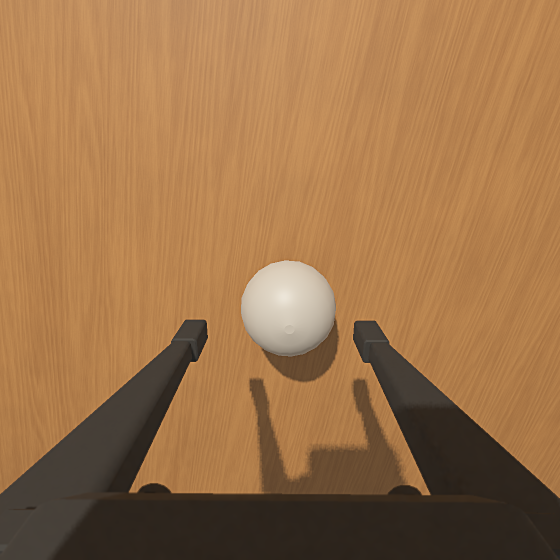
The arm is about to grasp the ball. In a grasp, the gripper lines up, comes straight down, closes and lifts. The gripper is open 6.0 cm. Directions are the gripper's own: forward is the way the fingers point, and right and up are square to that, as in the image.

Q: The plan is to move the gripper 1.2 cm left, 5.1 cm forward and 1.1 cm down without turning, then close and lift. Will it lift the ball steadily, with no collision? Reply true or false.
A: false

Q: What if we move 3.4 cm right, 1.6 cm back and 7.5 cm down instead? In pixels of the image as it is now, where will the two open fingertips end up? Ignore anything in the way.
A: [289, 500] and [426, 501]

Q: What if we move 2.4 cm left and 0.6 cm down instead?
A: [151, 343] and [294, 343]
